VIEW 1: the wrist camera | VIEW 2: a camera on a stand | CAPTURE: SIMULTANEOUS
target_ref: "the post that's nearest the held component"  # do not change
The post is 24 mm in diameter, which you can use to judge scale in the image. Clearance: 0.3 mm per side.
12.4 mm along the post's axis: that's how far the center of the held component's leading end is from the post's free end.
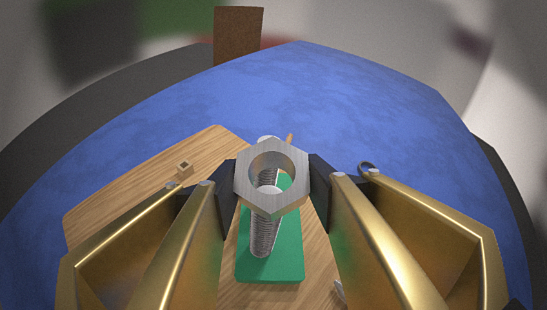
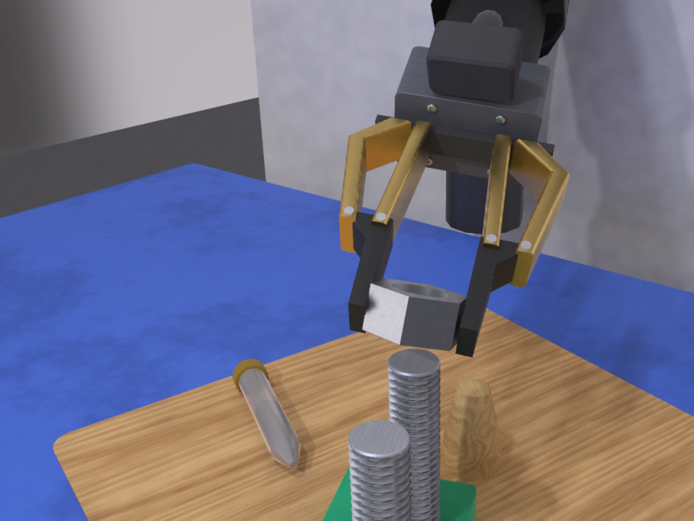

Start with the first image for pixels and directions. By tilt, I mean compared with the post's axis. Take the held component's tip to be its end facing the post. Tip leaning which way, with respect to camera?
Away from the camera.

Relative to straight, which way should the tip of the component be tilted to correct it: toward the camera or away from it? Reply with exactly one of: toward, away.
toward

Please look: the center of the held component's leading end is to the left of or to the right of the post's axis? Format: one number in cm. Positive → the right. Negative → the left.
0.09

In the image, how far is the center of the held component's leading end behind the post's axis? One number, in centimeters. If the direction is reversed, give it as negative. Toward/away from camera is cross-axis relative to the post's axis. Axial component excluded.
0.05

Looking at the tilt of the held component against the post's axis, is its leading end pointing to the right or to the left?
right

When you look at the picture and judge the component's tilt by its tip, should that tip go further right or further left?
The tip should go further left.
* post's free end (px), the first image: [269, 198]
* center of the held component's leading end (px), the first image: [272, 185]
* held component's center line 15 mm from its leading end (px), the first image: [272, 175]
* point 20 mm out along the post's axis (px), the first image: [272, 177]
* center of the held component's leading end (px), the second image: [411, 336]
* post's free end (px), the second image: [413, 360]
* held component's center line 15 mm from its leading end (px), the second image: [417, 302]
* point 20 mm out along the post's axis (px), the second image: [413, 320]
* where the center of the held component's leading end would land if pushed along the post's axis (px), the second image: [411, 361]
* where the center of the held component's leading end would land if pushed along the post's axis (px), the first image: [270, 197]
